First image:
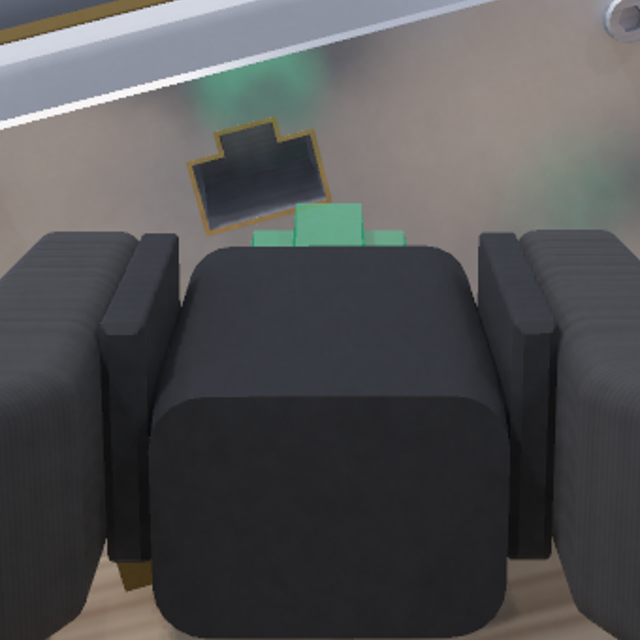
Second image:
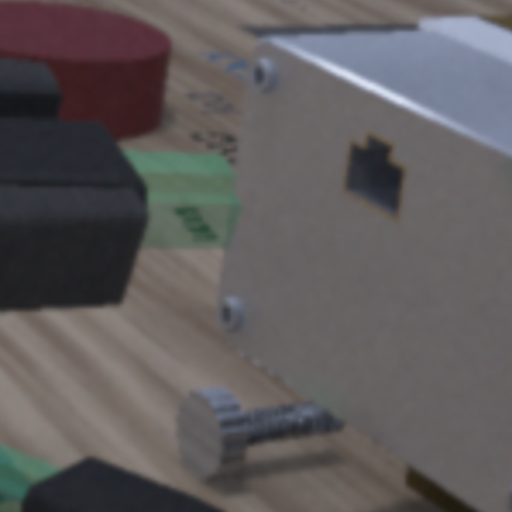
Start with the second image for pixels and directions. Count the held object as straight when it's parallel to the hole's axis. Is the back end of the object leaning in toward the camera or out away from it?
away

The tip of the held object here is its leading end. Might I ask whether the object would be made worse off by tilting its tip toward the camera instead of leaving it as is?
Yes

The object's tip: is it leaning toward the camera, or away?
toward

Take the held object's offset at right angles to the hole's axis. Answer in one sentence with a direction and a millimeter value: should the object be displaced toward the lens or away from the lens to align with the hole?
It should be displaced 3.4 mm away from the lens.

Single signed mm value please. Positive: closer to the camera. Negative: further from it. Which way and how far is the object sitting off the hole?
3.4

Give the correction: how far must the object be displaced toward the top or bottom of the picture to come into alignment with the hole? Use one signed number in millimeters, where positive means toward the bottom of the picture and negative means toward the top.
-1.1 mm

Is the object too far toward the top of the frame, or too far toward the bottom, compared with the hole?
Too far toward the bottom

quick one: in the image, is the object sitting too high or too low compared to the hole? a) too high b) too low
b

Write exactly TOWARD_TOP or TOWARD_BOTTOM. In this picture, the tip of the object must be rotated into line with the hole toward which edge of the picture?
TOWARD_TOP

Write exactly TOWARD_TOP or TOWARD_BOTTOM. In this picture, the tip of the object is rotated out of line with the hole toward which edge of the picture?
TOWARD_BOTTOM

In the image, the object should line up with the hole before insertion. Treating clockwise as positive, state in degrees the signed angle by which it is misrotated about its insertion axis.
+14°

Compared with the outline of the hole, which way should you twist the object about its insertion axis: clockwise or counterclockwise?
Twist it counterclockwise.

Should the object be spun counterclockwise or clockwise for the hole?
Counterclockwise
